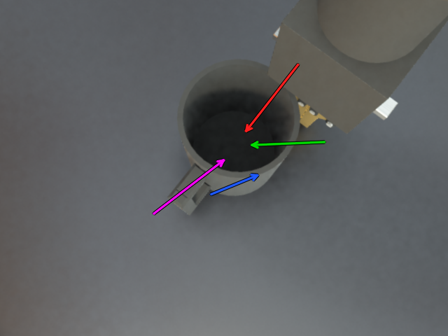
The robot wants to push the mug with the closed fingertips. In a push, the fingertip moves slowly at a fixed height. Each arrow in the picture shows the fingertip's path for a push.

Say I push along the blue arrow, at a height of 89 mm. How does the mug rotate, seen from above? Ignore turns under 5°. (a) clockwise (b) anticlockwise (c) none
b
